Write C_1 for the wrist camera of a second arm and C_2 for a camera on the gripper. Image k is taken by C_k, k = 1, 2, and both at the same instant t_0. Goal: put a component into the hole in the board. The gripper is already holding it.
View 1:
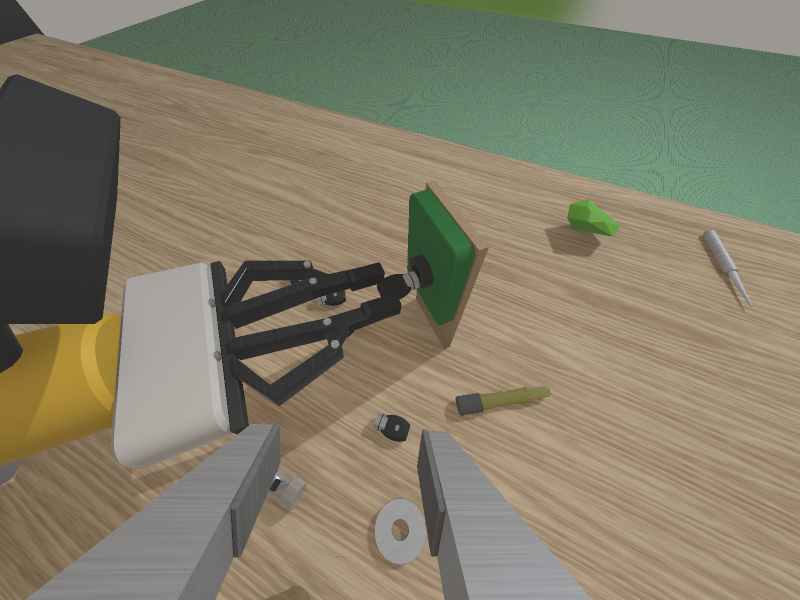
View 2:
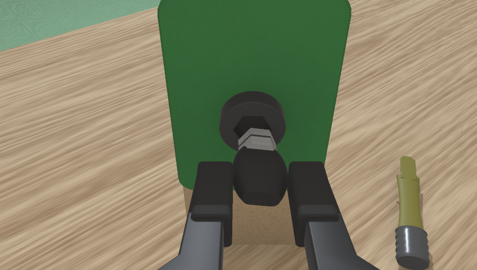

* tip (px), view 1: [415, 279]
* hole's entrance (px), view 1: [416, 273]
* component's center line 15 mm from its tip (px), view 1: [396, 286]
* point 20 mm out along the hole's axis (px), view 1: [389, 283]
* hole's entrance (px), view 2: [252, 129]
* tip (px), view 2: [257, 140]
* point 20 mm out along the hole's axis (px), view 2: [254, 169]
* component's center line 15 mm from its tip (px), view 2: [259, 170]
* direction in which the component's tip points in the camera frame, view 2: [-0.02, -0.63, 0.77]
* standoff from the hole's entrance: 1 mm
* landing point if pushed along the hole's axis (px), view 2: [256, 138]
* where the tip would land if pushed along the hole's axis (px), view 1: [417, 278]

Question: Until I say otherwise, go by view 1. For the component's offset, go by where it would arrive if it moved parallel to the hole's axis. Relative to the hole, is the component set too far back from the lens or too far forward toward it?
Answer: Too far back from the lens, 3 mm.

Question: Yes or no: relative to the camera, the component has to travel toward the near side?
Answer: Yes

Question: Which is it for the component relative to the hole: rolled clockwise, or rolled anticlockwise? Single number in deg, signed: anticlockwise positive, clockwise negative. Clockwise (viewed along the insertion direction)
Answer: -8.5

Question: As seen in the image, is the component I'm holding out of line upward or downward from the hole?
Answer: downward

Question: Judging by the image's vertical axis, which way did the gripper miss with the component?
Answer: Down
